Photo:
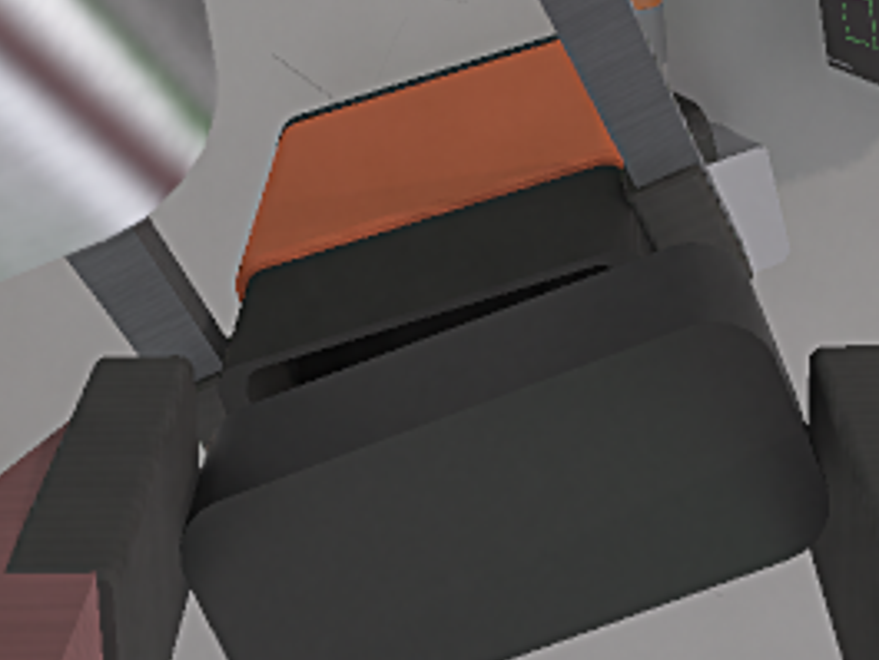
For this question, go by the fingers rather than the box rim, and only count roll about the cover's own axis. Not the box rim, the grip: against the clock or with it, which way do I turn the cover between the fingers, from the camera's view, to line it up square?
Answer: with
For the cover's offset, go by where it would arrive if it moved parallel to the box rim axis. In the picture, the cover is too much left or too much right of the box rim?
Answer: Too much right
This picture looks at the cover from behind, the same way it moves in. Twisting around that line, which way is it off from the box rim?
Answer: Counterclockwise.
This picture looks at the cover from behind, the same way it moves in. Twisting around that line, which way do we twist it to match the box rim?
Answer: Clockwise.
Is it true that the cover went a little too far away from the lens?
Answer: No
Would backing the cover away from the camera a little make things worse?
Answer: No
